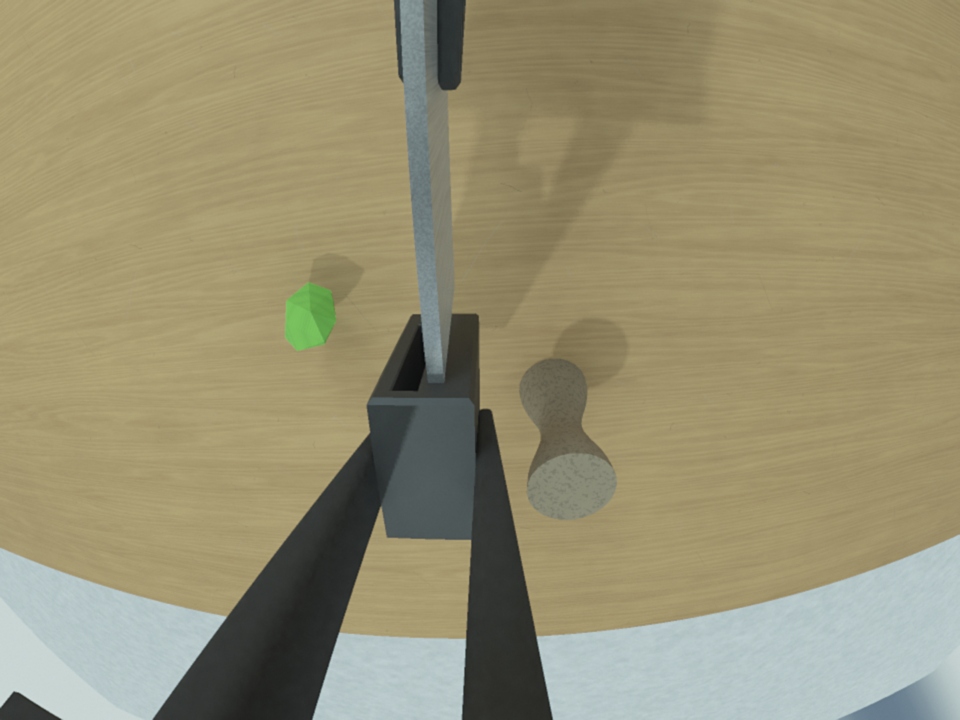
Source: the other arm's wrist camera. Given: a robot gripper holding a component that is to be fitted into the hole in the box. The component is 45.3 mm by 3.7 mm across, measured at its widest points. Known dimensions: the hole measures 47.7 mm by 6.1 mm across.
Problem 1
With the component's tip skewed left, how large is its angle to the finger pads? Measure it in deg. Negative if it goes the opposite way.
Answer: 0

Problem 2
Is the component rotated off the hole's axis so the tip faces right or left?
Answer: right

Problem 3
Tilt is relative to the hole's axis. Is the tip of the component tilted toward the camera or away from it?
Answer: away

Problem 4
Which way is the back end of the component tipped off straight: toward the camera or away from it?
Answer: The back end is tipped toward the camera.

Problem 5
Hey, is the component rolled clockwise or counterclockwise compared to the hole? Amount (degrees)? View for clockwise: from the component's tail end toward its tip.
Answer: 0°

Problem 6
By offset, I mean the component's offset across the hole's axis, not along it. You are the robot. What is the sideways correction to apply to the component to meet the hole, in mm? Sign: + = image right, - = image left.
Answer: -7.0 mm

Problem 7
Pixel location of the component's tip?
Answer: [443, 328]

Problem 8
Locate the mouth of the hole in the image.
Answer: [418, 351]

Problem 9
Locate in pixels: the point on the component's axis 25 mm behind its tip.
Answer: [437, 243]

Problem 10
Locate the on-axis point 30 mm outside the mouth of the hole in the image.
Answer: [412, 241]

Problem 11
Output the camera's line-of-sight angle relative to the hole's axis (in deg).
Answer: 69

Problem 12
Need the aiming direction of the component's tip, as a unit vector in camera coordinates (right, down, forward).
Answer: [0.00, 0.79, 0.62]

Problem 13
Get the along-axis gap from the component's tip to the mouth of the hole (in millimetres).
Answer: 6.2

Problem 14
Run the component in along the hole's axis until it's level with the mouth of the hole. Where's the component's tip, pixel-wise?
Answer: [444, 349]

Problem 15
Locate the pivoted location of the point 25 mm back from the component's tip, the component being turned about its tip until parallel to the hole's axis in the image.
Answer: [440, 235]
